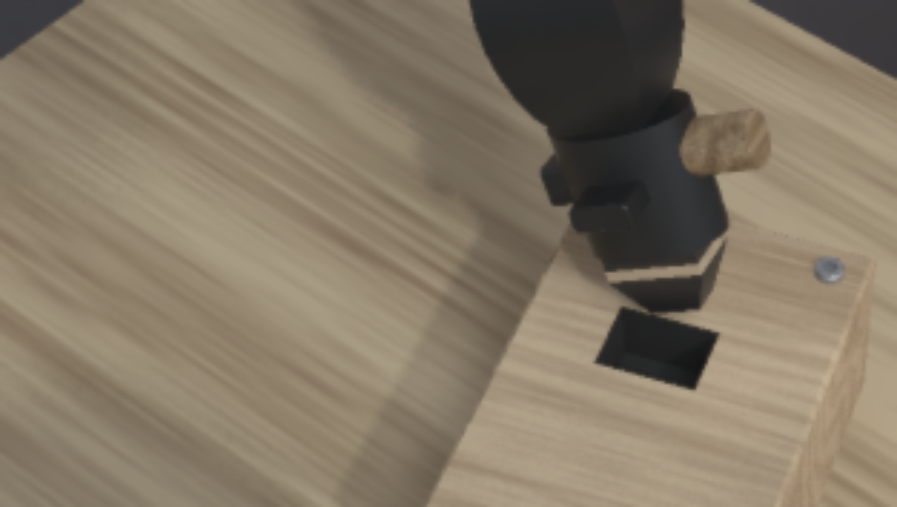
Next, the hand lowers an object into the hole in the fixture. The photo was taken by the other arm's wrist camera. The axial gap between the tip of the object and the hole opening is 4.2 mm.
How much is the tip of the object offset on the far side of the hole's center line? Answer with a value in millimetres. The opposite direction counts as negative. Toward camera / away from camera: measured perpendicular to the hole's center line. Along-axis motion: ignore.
+4

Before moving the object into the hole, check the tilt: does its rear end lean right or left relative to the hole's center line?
Left

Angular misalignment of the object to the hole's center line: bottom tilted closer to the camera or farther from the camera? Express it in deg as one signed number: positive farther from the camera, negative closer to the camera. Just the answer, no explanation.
-22

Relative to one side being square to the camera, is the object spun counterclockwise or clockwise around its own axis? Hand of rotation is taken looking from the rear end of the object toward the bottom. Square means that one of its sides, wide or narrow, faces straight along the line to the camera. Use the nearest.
Clockwise
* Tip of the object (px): (682, 302)
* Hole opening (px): (657, 347)
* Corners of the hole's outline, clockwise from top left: (621, 305), (720, 332), (694, 391), (593, 363)
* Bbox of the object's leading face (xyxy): [651, 290, 713, 314]
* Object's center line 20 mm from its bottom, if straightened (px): (678, 194)
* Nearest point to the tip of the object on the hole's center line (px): (656, 327)
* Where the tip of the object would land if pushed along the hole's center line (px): (683, 322)
